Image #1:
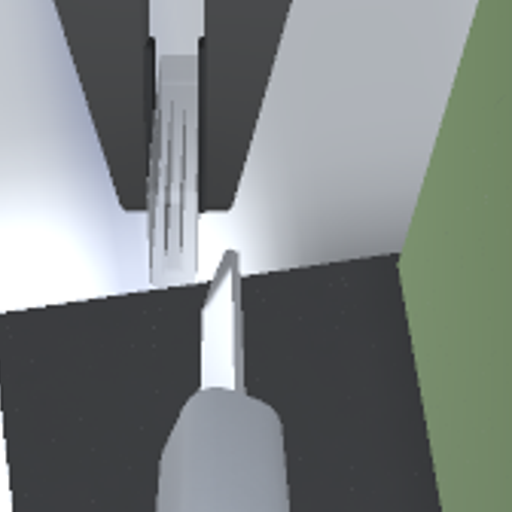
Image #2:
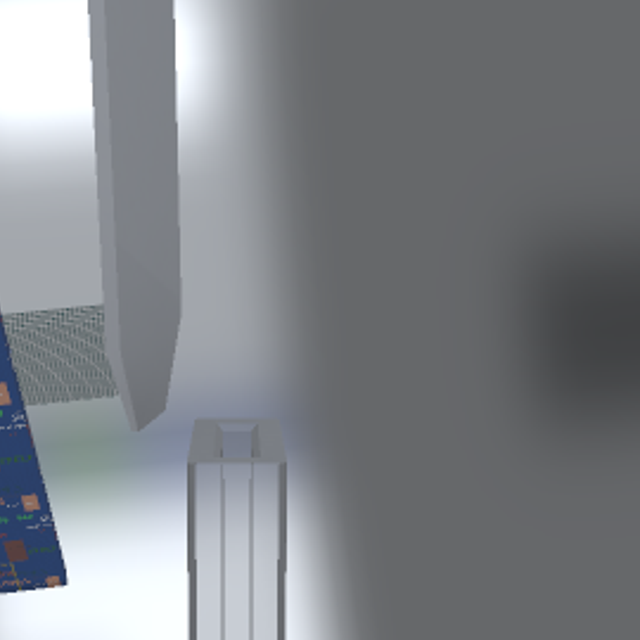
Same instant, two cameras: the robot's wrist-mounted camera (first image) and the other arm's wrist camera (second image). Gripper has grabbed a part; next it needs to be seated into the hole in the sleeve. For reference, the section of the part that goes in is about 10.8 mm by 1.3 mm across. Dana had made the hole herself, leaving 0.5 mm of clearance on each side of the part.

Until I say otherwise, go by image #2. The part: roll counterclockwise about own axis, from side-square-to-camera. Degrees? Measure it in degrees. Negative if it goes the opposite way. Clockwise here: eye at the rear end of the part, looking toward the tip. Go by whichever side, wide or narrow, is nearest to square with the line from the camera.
-29
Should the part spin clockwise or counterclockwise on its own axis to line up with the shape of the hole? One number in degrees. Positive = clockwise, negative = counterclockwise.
-24
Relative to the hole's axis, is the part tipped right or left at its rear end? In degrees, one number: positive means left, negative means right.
1
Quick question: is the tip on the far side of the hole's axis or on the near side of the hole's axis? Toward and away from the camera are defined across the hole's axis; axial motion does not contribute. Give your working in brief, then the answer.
Image #2: tip at [148, 420], hole at [237, 439]
Image #1: tip at [220, 265], hole at [172, 239]
Let g be the gap along the axis, d the offset away from image #2's camera, and s the offset to the right in image #2
s ≈ -7.3 mm
In image #2 it looks 1.6 mm out along the axis: 0.98 g + 0.21 d + 0.01 s = 1.6
In image #1 it looks 3.6 mm out along the axis: 0.5 g + 0.86 d + 0.1 s = 3.6
Solving: g = 0.7 mm, d = 4.6 mm
Answer: Far side
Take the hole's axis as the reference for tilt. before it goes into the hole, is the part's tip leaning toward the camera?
no
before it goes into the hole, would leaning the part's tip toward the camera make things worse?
no
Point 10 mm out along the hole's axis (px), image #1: [170, 272]
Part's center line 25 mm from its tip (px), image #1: [220, 320]
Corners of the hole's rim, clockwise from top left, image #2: [223, 424], [250, 424], [252, 455], [221, 455]
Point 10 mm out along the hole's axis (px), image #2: [237, 316]
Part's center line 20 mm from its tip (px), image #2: [140, 186]
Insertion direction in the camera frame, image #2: [0.00, 0.98, 0.18]
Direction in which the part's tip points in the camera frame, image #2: [0.00, 0.92, 0.39]
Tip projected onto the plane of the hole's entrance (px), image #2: [148, 428]
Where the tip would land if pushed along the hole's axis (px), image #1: [220, 263]
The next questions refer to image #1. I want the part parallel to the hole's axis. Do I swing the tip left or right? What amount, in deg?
0°
